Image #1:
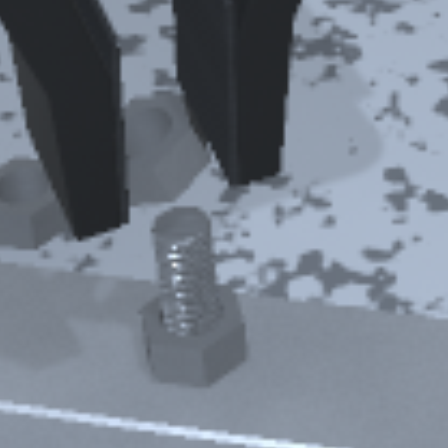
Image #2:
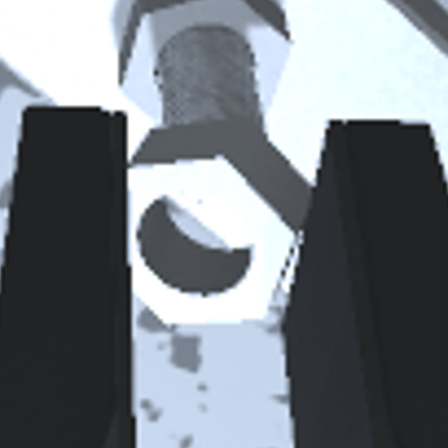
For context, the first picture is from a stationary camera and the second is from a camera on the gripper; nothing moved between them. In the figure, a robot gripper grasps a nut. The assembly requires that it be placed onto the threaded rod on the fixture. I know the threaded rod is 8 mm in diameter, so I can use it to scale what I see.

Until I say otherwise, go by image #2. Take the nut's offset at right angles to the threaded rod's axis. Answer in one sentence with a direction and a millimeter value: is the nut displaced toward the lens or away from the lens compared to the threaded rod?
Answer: It is displaced 2.0 mm toward the lens.
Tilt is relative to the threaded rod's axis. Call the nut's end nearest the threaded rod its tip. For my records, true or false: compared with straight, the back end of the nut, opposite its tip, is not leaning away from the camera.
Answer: True
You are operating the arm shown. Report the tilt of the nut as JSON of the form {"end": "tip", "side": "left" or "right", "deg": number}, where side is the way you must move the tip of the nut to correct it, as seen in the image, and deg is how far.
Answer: {"end": "tip", "side": "left", "deg": 19}
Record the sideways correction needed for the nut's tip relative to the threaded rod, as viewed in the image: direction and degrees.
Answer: Left, 19°
